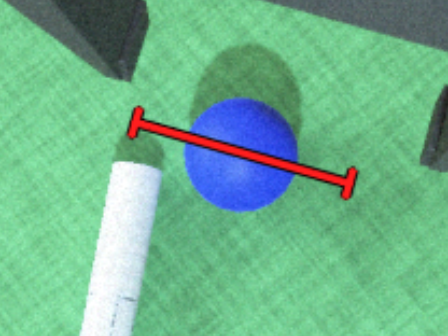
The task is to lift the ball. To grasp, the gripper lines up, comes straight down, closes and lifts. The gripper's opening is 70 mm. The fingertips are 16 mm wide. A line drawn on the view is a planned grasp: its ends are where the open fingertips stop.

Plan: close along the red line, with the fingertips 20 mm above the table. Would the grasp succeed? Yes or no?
Yes
